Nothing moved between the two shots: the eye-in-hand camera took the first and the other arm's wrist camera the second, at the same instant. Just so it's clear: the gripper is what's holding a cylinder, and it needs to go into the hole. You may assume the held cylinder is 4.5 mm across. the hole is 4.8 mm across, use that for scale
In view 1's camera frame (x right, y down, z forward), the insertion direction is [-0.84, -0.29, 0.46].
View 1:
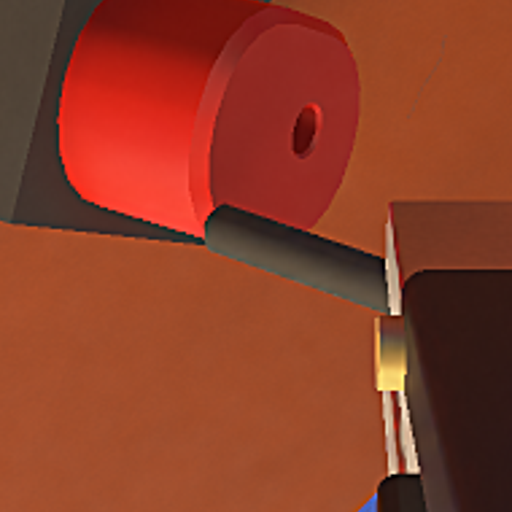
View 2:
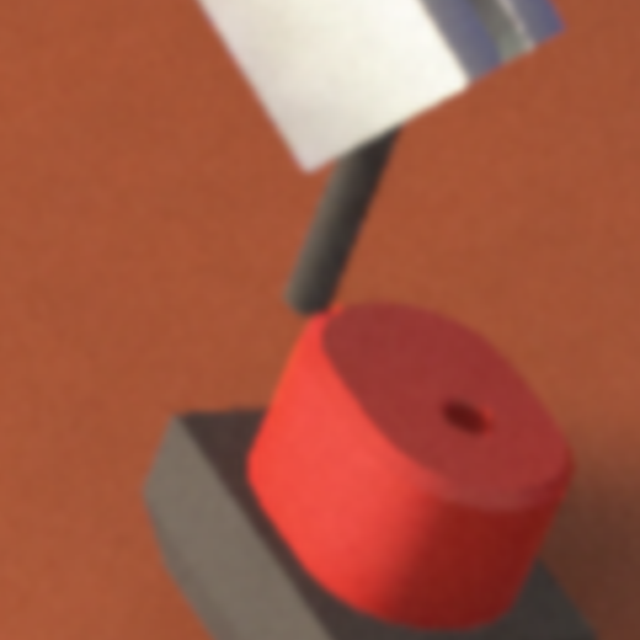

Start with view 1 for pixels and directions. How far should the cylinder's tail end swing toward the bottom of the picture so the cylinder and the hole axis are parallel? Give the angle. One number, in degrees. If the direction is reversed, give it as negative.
-2
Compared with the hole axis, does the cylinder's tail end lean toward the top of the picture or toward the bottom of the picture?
Down
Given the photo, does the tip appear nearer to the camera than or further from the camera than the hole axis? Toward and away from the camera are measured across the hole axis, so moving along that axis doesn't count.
Nearer
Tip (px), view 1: x=212, y=225
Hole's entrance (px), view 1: x=307, y=131
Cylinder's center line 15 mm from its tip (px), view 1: x=353, y=275
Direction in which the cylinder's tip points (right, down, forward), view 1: [-0.84, -0.32, 0.44]
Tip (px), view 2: x=304, y=307
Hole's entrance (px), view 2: x=467, y=416
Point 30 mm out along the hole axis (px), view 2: x=584, y=157
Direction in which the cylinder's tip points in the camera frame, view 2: [-0.39, 0.78, 0.50]
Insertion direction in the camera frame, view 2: [-0.40, 0.79, 0.47]
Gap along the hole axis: 1.3 mm
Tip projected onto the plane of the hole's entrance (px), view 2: x=300, y=318
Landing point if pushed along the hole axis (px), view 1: x=200, y=221
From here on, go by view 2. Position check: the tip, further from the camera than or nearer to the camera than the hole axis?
Further
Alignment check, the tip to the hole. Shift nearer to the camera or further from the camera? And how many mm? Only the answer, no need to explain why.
Nearer, 4.3 mm
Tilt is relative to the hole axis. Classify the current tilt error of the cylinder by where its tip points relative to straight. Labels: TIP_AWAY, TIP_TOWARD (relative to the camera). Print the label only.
TIP_AWAY
